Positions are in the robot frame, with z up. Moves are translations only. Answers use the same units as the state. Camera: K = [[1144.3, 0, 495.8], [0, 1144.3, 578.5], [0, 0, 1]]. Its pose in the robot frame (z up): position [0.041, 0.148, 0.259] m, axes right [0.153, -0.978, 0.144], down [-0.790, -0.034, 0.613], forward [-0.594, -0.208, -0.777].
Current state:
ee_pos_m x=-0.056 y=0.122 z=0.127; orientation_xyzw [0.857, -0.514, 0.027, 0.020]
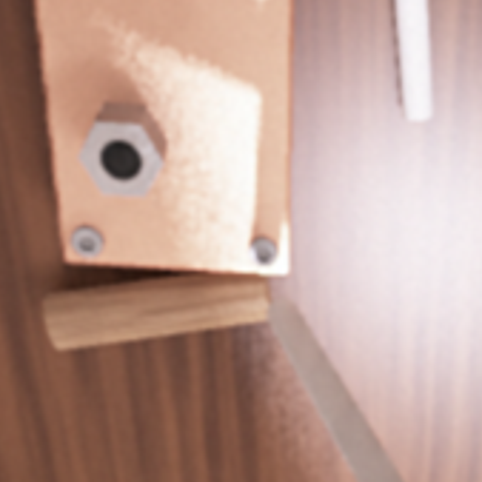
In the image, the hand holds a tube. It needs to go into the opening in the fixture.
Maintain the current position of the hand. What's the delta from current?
x=0.000 y=0.000 z=0.000
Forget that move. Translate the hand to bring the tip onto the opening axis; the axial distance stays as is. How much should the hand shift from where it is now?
x=0.026 y=0.031 z=0.000
